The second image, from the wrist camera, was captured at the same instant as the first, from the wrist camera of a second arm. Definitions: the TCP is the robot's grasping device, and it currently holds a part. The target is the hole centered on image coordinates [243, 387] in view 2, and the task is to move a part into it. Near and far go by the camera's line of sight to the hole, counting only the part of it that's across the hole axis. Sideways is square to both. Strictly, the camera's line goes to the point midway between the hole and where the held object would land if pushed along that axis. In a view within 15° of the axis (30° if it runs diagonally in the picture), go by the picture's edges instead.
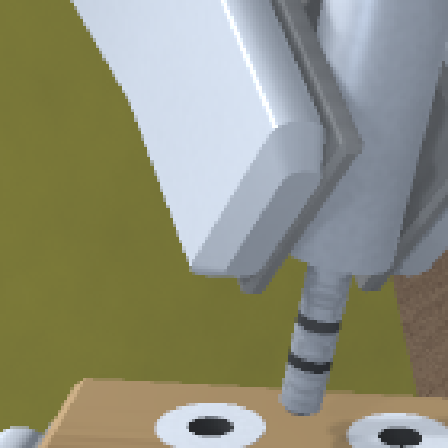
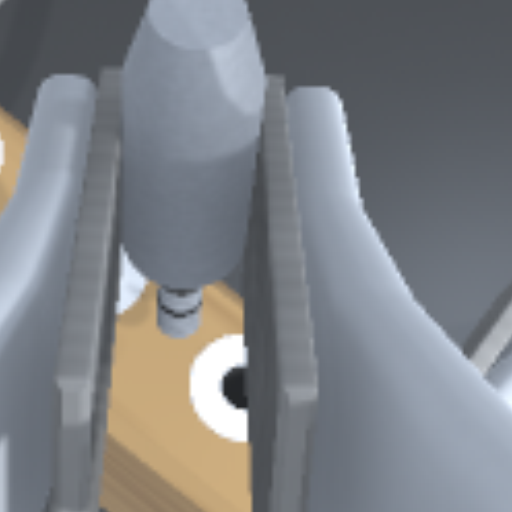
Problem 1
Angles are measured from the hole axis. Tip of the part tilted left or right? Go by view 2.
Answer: Right
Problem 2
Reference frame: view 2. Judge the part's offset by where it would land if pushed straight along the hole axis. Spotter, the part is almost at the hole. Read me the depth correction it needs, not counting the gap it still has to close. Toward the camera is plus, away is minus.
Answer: +1.2 mm
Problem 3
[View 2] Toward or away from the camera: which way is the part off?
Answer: Away from the camera
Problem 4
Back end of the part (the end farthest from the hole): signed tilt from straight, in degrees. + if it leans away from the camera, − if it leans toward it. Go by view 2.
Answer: 1.8°
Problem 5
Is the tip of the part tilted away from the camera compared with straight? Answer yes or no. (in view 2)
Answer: no
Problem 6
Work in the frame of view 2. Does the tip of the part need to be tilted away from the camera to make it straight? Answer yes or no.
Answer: yes
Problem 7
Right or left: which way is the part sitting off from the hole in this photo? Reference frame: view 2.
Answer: left
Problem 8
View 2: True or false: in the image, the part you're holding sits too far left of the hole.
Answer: True
